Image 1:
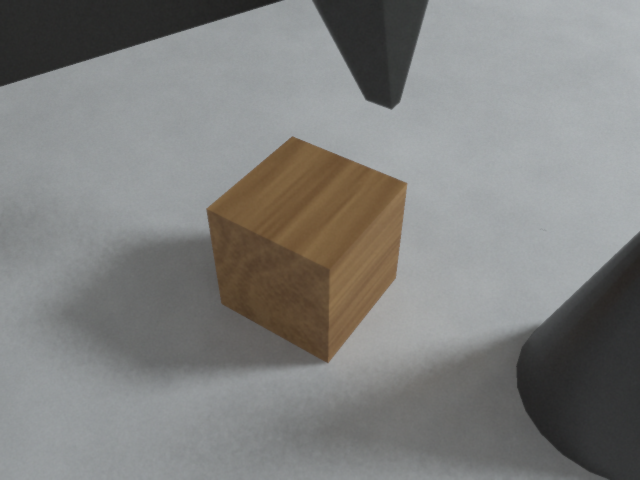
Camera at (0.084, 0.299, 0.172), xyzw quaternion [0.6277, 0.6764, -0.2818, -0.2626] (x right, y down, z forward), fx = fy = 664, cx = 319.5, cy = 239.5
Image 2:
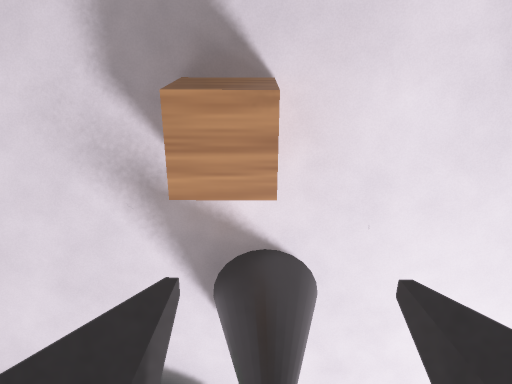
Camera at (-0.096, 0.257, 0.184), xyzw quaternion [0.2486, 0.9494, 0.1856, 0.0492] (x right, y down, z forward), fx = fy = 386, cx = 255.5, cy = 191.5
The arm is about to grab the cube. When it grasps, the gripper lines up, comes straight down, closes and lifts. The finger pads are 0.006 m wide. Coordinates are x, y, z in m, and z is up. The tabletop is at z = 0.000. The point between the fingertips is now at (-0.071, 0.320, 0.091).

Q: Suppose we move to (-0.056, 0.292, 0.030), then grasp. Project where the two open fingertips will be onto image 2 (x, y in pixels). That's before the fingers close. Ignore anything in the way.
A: (138, 163) and (289, 164)

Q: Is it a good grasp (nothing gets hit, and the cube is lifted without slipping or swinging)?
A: Yes.
